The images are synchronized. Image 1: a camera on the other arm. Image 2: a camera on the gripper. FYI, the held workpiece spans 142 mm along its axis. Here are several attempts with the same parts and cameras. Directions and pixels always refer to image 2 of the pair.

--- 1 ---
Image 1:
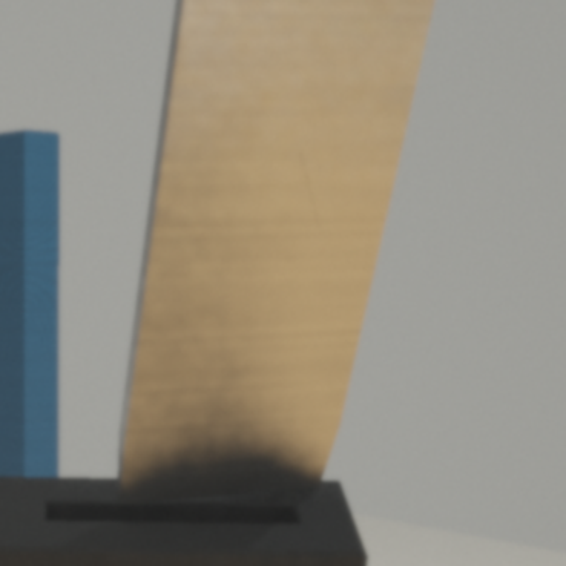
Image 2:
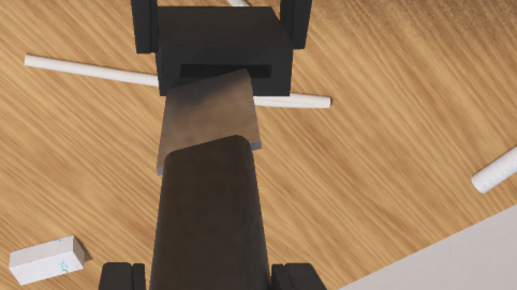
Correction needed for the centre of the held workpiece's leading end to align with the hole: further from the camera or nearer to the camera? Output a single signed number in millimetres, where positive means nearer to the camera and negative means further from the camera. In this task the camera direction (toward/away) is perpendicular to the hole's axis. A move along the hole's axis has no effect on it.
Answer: +1

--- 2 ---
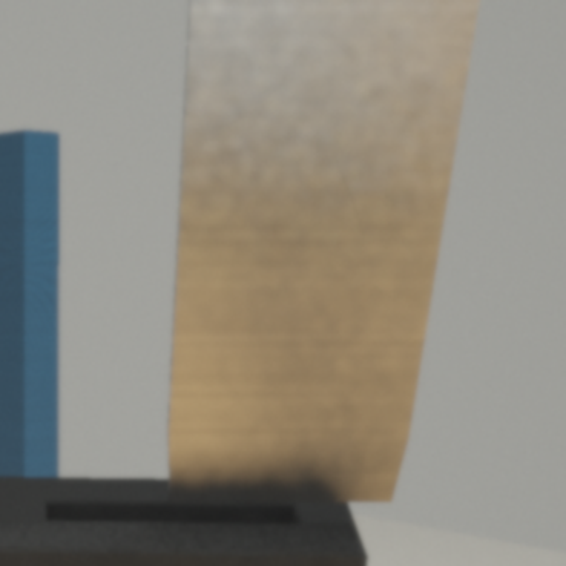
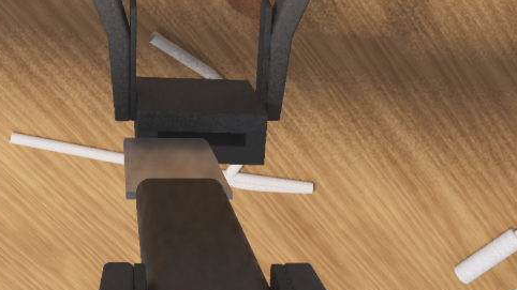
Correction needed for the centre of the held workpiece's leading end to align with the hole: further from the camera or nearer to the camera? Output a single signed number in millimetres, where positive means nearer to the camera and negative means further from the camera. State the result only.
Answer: -3
